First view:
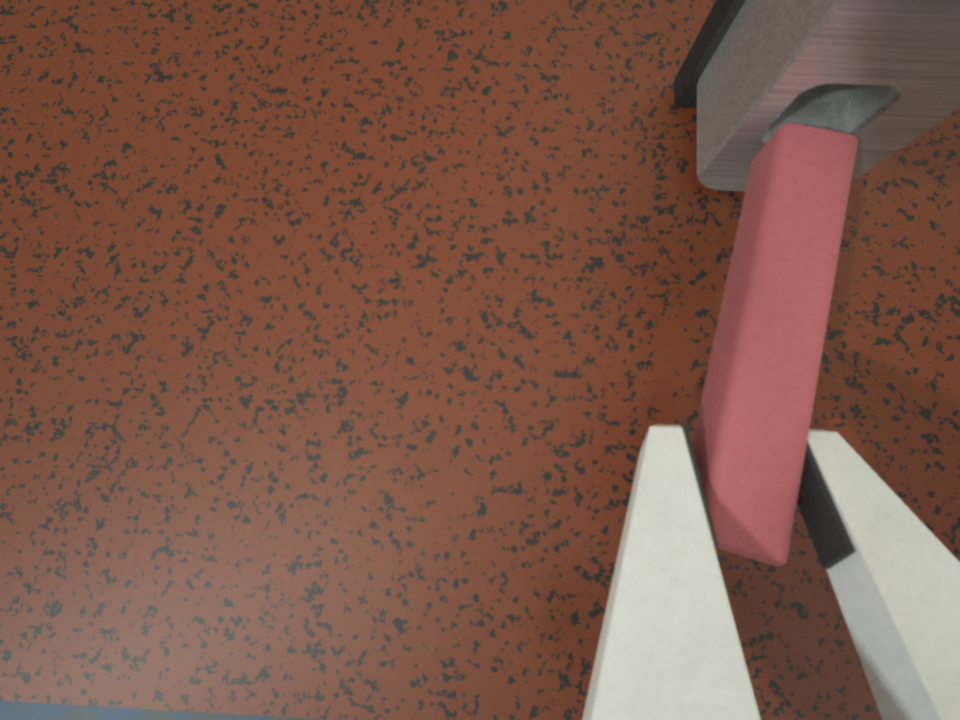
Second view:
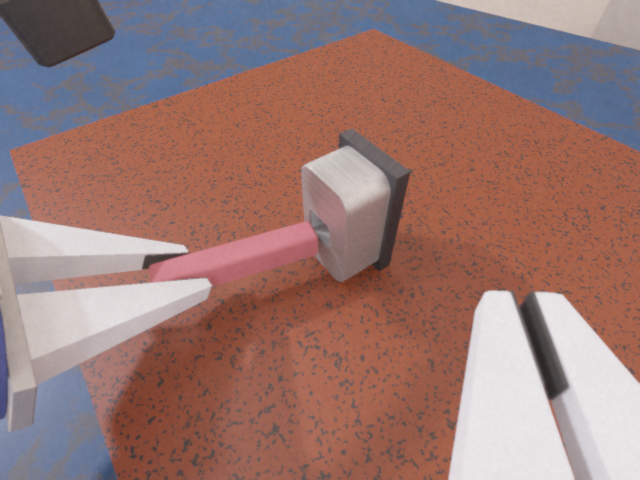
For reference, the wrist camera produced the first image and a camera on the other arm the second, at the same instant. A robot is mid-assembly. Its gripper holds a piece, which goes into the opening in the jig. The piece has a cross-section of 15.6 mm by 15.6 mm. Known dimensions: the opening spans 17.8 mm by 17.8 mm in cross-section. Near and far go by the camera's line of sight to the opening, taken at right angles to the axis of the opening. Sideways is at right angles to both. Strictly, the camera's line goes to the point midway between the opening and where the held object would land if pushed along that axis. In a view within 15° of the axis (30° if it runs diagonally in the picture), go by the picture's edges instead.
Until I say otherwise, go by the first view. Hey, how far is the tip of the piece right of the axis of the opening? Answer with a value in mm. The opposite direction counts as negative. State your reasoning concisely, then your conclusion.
Tip at (801, 149), opening at (825, 118)
Gap along the axis ≈ 3.1 mm
Pushed straight in, it lands at (801, 135)
Its miss has a component of 25.9 px left
Scale that way ≈ 5.89 px/mm
Offset = 25.9 / 5.89 = 4.4 mm
So: -4.4
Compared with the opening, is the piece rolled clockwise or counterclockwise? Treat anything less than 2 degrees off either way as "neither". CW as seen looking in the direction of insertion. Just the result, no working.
Counterclockwise
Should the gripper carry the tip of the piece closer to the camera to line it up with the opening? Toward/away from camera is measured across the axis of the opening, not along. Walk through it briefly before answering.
The first view: tip at (801, 149), opening at (825, 118)
The second view: tip at (313, 237), opening at (319, 229)
Let g be the gap along the axis, d the offset away from the first view's camera, and s the offset to the right in the first view
s ≈ -4.4 mm
In the first view it looks 4.9 mm out along the axis: 0.86 g + 0.52 d + 0.01 s = 4.9
In the second view it looks 2.6 mm across the axis (down is positive): 0.94 d + 0.33 s = 2.6
Solving: g = 3.1 mm, d = 4.3 mm
So: Yes
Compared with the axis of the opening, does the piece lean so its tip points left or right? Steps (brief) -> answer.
Tip at (801, 149)
50 mm back along its center line: (760, 364)
If it were straight, that would be at (810, 375)
The difference has a component of 46.6 px left
At about 5.85 px/mm, that's 46.6 / 5.85 = 8.0 mm
Its rear end leans asin(8.0 / 50) = 9° that way, so its tip points right
So: Right
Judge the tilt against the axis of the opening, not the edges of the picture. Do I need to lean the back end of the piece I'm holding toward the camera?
No.
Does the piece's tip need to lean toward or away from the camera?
It needs to lean toward the camera.
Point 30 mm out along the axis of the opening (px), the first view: (832, 256)
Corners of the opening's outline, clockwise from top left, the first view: (810, 85), (906, 89), (838, 145), (758, 142)
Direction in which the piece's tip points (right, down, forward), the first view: [0.28, -0.94, 0.17]
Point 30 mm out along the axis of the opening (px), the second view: (272, 254)
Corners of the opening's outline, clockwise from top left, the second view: (309, 208), (328, 228), (328, 249), (310, 230)
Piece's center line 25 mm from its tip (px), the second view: (271, 249)
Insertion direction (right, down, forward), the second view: [0.82, -0.45, 0.36]
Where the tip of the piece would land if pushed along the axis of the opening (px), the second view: (318, 234)
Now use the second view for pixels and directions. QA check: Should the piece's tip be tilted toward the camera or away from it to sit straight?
The tip should be tilted 6° away from the camera.
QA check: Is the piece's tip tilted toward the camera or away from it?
The tip is tilted 6° toward the camera.
